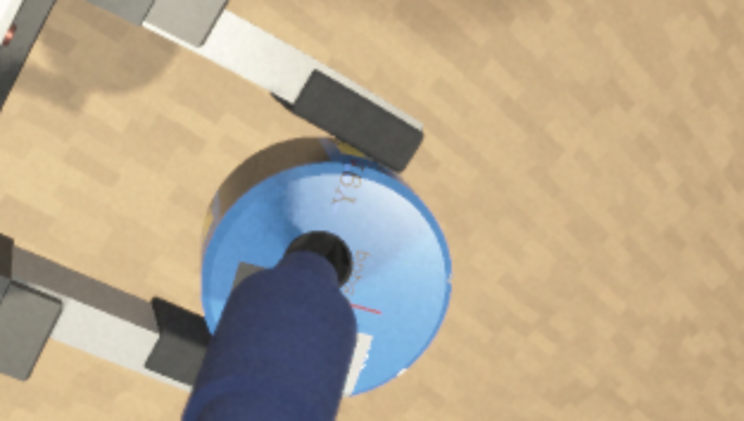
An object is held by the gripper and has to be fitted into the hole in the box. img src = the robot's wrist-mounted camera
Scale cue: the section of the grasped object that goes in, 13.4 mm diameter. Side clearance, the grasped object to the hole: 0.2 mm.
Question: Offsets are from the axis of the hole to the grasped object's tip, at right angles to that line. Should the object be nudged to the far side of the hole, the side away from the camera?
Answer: Yes
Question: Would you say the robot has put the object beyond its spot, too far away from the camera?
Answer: No
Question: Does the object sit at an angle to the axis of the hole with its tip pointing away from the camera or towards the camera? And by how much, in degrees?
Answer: 0°
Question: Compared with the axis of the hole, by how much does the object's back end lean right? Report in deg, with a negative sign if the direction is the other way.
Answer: -14
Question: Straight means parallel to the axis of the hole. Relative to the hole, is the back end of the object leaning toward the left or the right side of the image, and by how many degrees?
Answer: Toward the left side, 14 degrees
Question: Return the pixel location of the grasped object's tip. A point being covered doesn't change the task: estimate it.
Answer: (305, 280)
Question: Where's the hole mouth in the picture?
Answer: (317, 264)
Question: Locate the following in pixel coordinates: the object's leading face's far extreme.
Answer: (314, 308)
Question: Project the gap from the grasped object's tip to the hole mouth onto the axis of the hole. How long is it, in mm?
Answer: 12.7 mm
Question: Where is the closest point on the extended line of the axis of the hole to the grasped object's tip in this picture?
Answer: (324, 285)
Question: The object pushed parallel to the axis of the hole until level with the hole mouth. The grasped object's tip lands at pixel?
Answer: (299, 259)
